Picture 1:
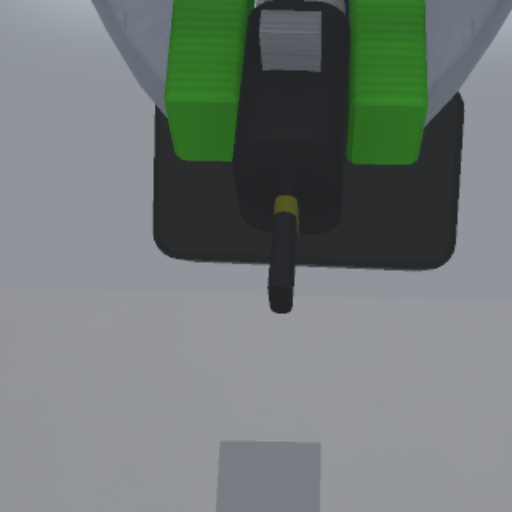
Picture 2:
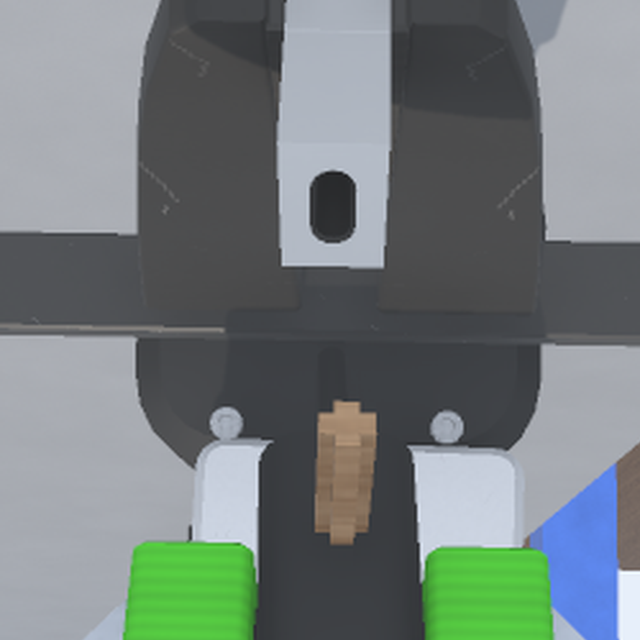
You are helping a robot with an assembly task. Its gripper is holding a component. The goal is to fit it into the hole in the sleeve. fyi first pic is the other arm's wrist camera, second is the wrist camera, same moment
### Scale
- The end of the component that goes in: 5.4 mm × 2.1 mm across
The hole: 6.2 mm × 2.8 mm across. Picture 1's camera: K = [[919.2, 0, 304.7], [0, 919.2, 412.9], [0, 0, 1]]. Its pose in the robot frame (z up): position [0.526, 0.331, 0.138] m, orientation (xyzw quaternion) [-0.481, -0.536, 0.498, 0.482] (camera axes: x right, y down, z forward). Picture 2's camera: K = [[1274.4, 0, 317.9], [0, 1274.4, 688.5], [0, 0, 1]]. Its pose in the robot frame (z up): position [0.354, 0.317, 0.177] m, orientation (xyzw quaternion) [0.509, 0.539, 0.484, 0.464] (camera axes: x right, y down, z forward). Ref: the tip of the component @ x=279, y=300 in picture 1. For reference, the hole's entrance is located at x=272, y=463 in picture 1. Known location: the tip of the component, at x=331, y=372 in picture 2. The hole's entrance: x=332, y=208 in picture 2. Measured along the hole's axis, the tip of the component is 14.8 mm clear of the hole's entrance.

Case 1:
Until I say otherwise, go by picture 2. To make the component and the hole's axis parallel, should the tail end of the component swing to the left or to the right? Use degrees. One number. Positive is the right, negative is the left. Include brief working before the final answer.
Tip at x=331, y=372
20 mm back along its center line: x=336, y=606
If it were straight, that would be at x=323, y=608
The difference has a component of 12.8 px to the right
At about 15.57 px/mm, that's 12.8 / 15.57 = 0.8 mm
Its tail end leans asin(0.8 / 20) = 2° that way, so its tip points to the left
=> -2
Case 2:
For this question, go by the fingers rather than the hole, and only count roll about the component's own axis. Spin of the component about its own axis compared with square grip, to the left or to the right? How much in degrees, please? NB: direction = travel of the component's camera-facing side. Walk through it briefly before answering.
Across its tip, its midline runs from x=316, y=372 to x=345, y=373
Square in the fingers, that would run from x=316, y=373 to x=345, y=372
So it's rolled about 2° to the right
=> right, 2°
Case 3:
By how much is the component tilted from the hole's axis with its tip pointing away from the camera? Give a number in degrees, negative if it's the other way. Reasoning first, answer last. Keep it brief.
If it were straight, the component would be seen about 47° from end-on
It's seen about 47° from end-on
Its tail end leans 47 - 47 = 0°
=> 0
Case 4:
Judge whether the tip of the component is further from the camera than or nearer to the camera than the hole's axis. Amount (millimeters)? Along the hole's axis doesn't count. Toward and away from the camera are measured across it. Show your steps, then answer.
Picture 2: tip at x=331, y=372, hole at x=332, y=208
Picture 1: tip at x=279, y=300, hole at x=272, y=463
Let g be the gap along the axis, d the offset away from picture 2's camera, and s the offset to the right in picture 2
s ≈ 0.2 mm
In picture 2 it looks 11.1 mm out along the axis: 0.65 g + 0.76 d = 11.1
In picture 1 it looks 14.7 mm out along the axis: 0.95 g + 0.3 d + 0.02 s = 14.7
Solving: g = 14.9 mm, d = 1.9 mm
=> further, 1.9 mm
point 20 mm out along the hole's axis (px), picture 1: x=280, y=260
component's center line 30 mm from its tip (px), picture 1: x=301, y=40
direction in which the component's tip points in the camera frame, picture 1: [-0.06, 0.93, -0.36]
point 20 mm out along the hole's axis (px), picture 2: x=326, y=410
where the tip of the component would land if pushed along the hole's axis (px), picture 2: x=335, y=228
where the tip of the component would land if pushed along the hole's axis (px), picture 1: x=274, y=456
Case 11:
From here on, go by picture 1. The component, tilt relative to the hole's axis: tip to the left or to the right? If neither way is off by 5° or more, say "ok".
ok
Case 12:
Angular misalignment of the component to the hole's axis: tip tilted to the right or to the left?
left
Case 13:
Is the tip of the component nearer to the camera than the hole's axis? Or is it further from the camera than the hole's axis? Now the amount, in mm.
nearer, 1.9 mm
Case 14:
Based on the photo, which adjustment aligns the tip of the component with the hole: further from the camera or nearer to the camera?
further
